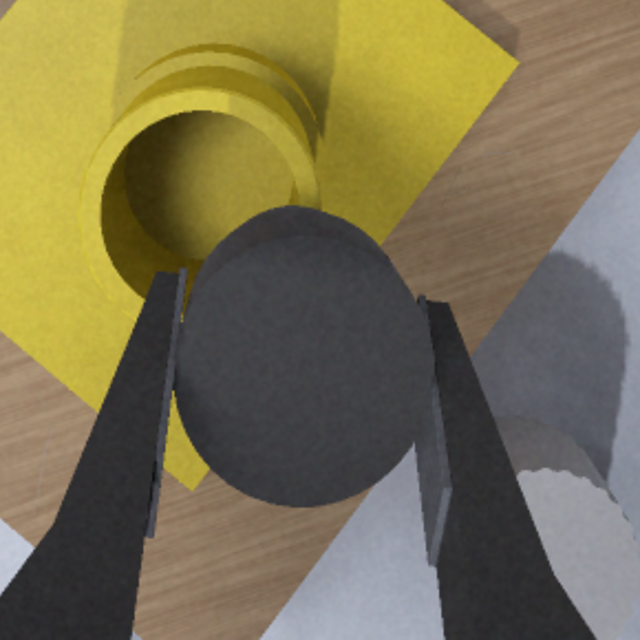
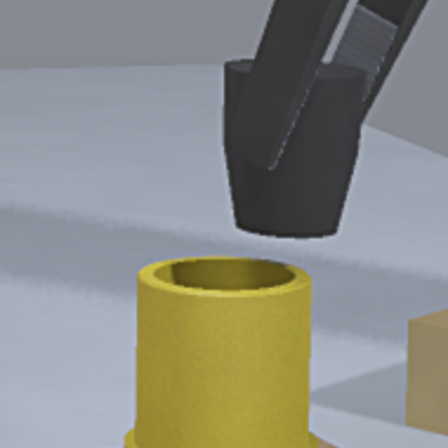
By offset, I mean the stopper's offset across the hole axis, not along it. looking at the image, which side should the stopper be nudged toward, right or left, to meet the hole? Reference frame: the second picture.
left
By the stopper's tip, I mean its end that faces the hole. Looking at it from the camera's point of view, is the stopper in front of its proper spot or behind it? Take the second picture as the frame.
behind
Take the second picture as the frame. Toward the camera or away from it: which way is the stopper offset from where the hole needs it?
Away
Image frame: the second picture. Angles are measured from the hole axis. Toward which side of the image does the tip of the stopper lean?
Left
